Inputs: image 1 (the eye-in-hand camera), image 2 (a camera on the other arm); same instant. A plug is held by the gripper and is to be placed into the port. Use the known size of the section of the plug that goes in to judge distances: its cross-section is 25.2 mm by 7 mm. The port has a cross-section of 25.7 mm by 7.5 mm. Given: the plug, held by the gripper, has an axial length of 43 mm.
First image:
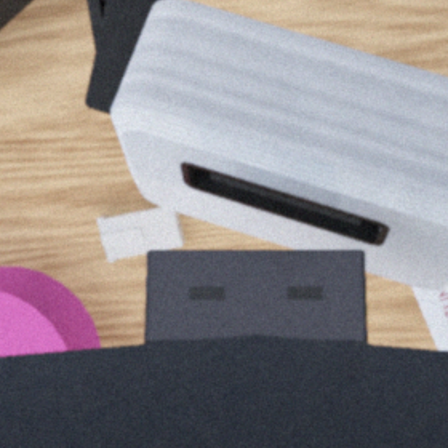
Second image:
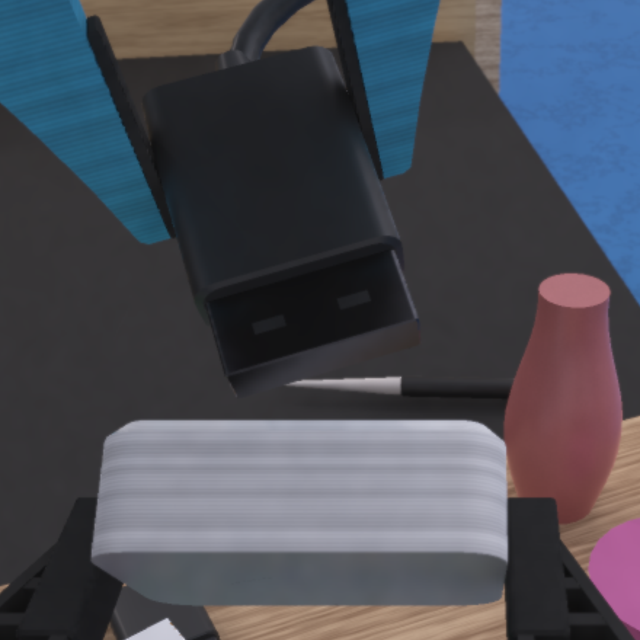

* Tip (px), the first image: [255, 257]
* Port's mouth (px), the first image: [283, 204]
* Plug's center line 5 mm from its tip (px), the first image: [255, 298]
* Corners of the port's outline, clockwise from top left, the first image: [186, 164], [383, 225], [375, 243], [190, 185]
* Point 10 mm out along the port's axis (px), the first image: [258, 276]
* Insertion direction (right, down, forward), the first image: [0.31, -0.92, 0.24]
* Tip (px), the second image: [326, 360]
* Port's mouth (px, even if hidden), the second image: [326, 448]
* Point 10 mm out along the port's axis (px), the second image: [329, 379]
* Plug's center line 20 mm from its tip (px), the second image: [286, 232]
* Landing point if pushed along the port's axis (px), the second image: [323, 430]
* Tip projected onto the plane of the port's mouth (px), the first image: [280, 185]

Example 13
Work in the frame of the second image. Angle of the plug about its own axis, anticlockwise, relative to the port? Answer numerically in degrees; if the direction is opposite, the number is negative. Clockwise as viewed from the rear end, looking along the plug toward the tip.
0

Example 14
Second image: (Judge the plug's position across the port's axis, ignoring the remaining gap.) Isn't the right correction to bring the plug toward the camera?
No

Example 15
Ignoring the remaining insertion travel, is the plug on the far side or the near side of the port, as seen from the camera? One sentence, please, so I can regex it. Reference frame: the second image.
It is on the near side.

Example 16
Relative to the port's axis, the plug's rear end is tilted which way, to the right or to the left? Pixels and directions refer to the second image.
Left

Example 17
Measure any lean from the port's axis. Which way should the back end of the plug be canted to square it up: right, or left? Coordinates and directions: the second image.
It should be canted right.

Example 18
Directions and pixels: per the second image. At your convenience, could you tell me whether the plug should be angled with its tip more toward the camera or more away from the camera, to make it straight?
Away

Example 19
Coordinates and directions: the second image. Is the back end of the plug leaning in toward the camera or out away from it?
away

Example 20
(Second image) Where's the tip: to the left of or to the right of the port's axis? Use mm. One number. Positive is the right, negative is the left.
-0.5

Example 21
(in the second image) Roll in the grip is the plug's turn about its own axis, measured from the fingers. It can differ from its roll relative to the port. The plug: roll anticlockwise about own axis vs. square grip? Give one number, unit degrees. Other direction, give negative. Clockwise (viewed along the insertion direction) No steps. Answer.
0
